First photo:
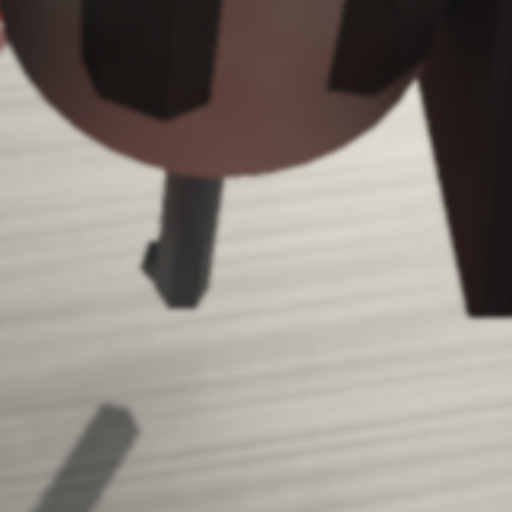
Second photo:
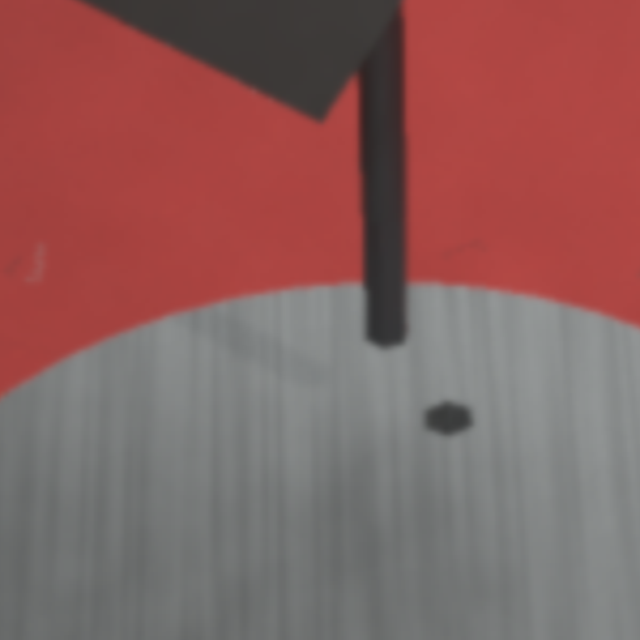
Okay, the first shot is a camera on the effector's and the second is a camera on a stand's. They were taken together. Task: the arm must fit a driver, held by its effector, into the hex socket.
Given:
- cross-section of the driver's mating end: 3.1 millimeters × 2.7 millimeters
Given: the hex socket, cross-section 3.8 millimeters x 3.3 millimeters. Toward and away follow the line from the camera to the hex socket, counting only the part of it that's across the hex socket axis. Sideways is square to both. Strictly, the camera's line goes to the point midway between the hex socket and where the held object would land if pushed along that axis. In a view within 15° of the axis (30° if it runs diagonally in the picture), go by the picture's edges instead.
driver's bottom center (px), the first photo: [181, 288]
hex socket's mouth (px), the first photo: [169, 264]
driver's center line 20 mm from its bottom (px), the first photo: [199, 138]
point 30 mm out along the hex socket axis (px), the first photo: [262, 34]
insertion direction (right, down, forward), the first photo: [-0.11, 0.49, 0.87]
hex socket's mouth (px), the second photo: [448, 418]
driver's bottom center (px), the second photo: [386, 338]
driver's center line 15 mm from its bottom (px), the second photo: [382, 147]
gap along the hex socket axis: 6.4 mm
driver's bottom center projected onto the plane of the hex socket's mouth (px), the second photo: [390, 410]
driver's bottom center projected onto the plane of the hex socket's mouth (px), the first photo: [164, 328]
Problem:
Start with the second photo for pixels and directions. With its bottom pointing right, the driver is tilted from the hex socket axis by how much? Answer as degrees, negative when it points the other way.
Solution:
-1
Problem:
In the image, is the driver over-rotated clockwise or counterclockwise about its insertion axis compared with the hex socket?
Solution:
clockwise
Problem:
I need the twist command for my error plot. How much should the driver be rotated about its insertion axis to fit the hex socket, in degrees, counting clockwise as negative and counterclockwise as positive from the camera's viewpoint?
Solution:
11°
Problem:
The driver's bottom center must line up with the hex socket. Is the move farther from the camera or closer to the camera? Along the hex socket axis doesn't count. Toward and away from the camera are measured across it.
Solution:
closer
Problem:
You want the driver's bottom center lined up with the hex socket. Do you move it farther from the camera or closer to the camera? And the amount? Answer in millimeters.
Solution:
1.2 mm closer
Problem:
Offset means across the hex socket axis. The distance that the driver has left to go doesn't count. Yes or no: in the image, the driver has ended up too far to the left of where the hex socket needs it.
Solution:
Yes
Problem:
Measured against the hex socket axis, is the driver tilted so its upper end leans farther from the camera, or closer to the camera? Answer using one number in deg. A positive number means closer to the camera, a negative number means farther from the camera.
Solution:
-6
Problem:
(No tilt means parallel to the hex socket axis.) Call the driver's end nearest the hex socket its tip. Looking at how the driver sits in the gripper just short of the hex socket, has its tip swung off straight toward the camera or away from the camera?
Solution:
Its tip has swung 6° toward the camera.
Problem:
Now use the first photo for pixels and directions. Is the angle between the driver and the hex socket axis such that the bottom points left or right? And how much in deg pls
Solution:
6 degrees right
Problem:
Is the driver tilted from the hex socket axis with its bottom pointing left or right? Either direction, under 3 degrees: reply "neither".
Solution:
right
